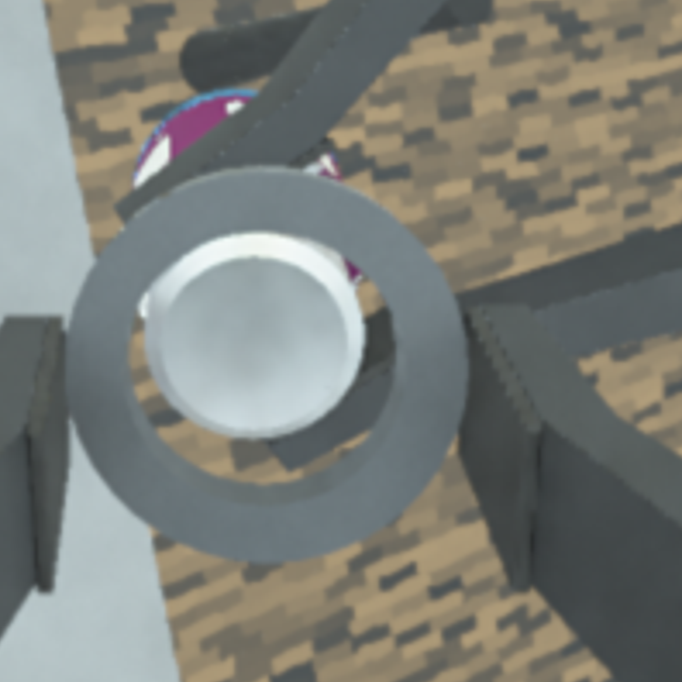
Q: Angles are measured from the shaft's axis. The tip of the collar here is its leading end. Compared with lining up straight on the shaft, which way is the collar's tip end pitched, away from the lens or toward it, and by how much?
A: Away from the lens, 9°

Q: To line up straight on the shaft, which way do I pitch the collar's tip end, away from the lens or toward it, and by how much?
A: Toward the lens, 9°

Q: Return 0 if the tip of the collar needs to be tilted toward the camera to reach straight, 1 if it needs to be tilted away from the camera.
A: 0

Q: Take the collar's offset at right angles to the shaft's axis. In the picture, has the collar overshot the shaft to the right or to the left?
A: It has overshot to the right.

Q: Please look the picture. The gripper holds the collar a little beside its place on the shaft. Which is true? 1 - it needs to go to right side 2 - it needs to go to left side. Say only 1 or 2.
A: 2

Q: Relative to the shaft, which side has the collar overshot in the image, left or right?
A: Right

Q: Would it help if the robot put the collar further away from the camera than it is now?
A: Yes

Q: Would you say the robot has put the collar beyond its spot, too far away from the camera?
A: No

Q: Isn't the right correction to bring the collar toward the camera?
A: No
